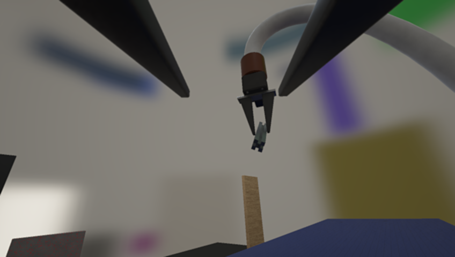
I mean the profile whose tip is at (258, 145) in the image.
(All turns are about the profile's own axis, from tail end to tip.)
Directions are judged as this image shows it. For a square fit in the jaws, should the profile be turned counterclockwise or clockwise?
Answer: Counterclockwise
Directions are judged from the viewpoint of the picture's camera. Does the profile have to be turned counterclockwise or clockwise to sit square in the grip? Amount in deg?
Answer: Counterclockwise, 30°
